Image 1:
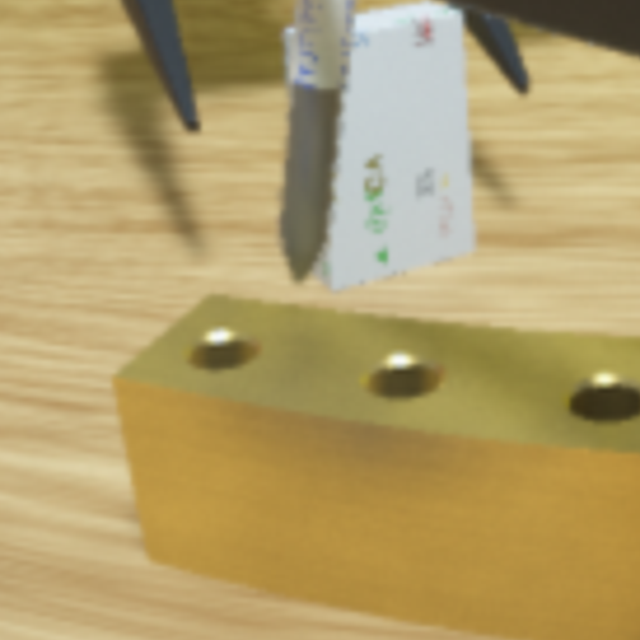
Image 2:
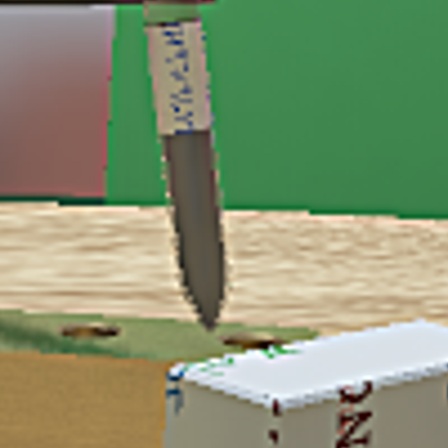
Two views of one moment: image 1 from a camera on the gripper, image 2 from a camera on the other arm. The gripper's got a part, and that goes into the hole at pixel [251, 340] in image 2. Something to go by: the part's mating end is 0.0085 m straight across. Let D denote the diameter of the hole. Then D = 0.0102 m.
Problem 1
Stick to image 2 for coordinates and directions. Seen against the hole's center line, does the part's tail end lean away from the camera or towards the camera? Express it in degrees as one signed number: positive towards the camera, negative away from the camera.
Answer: +2

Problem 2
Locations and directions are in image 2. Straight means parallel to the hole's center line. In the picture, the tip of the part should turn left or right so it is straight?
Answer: left

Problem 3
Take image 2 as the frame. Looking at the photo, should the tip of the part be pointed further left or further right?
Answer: It should be pointed further left.

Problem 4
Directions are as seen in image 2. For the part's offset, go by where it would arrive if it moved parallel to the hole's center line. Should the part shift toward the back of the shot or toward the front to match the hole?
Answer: Toward the back

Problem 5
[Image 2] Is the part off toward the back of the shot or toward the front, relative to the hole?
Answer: Toward the front

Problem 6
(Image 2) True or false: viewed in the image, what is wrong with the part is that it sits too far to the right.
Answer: False

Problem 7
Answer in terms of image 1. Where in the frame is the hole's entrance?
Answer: (222, 350)

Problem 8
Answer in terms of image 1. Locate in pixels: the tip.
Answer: (298, 284)

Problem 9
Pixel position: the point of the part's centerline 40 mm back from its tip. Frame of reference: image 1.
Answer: (323, 33)

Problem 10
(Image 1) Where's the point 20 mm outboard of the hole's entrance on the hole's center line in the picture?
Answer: (205, 226)

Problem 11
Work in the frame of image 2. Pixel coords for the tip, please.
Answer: (211, 332)

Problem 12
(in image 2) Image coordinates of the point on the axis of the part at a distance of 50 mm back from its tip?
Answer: (173, 22)

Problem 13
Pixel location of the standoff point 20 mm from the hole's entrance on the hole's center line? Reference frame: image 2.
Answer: (258, 225)

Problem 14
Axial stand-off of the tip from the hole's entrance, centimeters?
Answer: 0.46 cm

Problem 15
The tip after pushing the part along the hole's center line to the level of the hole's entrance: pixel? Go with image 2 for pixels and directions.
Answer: (209, 360)

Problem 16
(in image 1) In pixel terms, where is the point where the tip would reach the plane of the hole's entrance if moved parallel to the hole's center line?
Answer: (301, 311)

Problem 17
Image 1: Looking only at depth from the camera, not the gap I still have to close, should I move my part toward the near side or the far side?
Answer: Toward the near side.

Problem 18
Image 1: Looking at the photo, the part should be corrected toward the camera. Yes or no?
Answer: Yes
